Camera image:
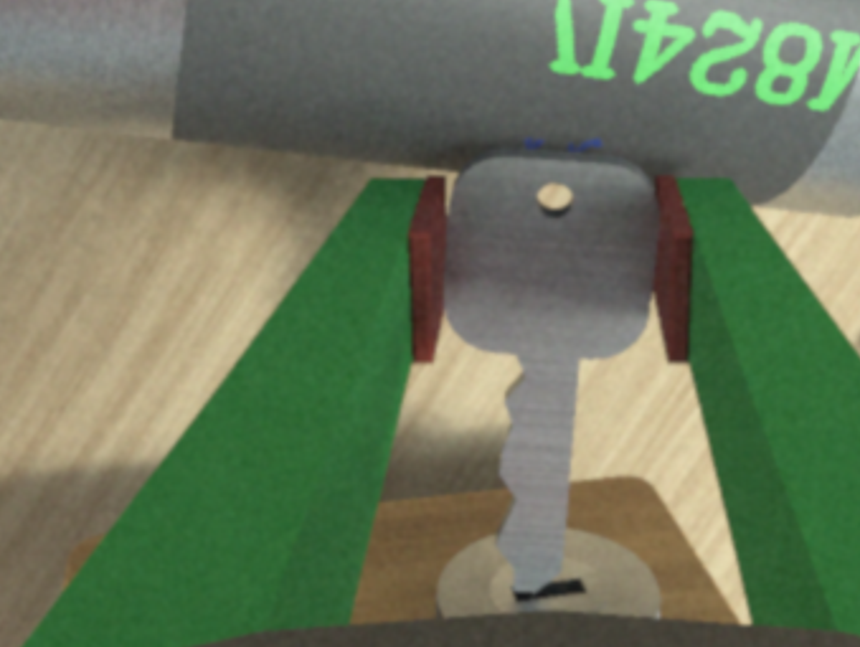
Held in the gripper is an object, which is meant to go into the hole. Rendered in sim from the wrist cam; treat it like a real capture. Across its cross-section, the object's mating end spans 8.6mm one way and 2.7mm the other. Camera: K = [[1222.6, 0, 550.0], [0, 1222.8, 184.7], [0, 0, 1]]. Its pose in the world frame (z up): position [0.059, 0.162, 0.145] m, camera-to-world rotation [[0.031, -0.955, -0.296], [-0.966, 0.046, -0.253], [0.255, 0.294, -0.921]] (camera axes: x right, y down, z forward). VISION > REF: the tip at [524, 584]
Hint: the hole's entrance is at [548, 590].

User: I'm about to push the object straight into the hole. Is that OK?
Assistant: Not yet. Tilt the object's rear end 2° left, pivoting on its tip. Turn it 15° counterclockwise, as seen from its rear end. Shift the object 3.0 mm right and 0.9 mm away from the camera. Then push it straight in.
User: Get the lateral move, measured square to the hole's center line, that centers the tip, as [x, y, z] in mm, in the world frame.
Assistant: [0.0, -3.1, -0.1]
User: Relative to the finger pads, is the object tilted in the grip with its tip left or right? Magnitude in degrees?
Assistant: 4° left
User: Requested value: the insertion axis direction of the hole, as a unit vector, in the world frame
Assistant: [-1.00, 0.00, 0.00]
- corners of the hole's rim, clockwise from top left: [510, 587], [580, 577], [587, 593], [516, 602]
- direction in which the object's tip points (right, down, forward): [-0.07, 0.95, 0.29]
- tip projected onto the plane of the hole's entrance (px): [524, 593]
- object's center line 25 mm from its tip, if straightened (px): [530, 401]
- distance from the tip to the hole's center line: 3.1 mm
